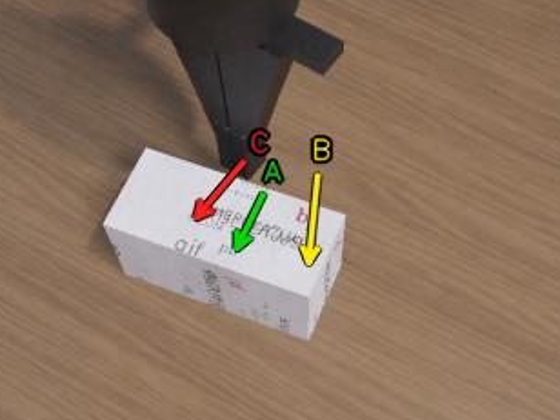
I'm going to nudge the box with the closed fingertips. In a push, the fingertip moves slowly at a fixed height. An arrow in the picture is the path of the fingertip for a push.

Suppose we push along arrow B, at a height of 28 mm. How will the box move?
It slides, and turns clockwise by about 25° (seen from above).
